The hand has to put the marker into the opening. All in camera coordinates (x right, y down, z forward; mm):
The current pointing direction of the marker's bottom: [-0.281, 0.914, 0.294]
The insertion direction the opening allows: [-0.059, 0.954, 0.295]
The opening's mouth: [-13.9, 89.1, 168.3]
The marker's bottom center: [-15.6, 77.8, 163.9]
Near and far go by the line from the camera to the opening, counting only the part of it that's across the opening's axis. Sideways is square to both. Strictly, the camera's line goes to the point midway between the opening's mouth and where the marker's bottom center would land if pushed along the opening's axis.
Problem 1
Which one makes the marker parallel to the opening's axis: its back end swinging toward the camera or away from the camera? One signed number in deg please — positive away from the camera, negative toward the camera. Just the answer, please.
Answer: 1

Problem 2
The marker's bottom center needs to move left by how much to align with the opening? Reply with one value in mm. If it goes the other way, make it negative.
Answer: -2.4

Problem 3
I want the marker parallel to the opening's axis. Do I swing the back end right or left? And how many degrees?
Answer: 13 degrees left

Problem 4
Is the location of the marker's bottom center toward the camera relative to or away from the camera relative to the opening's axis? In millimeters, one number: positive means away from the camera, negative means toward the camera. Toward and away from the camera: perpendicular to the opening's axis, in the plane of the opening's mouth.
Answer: -0.8
